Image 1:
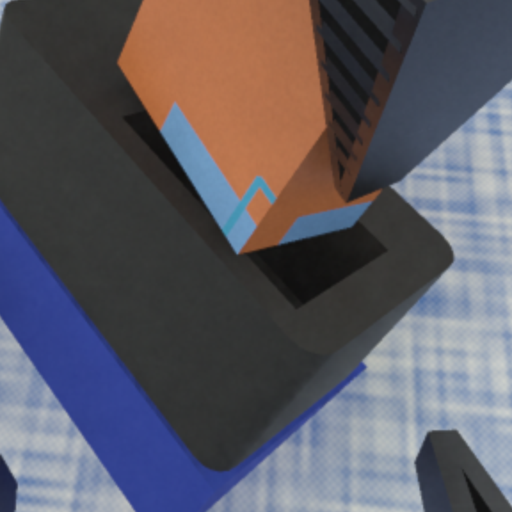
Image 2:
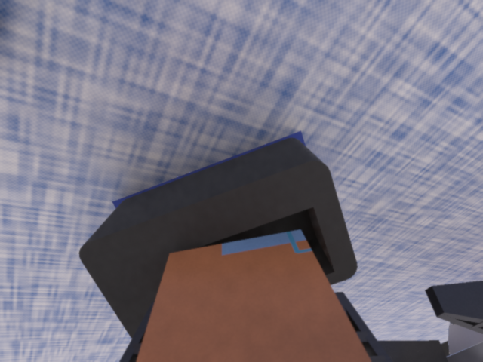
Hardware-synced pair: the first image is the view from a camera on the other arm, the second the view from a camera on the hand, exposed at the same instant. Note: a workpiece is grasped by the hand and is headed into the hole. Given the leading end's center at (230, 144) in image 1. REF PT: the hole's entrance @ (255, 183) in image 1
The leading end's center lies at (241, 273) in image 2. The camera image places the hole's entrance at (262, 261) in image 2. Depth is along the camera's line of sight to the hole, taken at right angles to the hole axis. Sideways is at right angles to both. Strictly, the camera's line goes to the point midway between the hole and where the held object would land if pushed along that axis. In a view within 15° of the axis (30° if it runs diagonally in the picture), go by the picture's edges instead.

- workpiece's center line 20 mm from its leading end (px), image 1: (276, 68)
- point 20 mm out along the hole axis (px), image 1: (300, 107)
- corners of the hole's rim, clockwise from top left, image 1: (121, 116), (224, 88), (388, 250), (296, 309)
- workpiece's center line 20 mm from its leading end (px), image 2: (245, 311)
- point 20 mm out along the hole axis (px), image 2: (268, 297)
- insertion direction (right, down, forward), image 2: [-0.03, -0.32, 0.95]
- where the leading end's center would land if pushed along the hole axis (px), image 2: (241, 269)
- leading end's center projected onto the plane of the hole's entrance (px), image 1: (225, 153)
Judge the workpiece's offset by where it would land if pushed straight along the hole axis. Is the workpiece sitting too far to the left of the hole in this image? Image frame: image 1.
Yes
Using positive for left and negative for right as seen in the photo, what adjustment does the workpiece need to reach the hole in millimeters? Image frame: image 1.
-8 mm
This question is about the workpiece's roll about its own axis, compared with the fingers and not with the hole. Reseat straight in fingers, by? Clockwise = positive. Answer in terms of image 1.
+6.7°
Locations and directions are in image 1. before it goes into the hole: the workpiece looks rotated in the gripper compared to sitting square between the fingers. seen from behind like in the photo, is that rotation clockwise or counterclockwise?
counterclockwise
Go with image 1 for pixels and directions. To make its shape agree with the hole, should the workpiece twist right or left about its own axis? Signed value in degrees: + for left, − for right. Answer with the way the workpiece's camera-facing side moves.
-11.1
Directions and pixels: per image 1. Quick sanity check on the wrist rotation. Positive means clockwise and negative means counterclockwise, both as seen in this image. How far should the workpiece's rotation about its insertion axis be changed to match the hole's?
-11.1°
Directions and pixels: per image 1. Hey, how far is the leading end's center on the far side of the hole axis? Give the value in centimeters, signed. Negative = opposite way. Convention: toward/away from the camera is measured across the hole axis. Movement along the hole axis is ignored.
0.4
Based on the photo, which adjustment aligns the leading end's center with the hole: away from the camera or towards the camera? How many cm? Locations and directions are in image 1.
0.4 cm towards
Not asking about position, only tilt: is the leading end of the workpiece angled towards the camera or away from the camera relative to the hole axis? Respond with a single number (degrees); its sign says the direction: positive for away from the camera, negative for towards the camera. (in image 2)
0.6
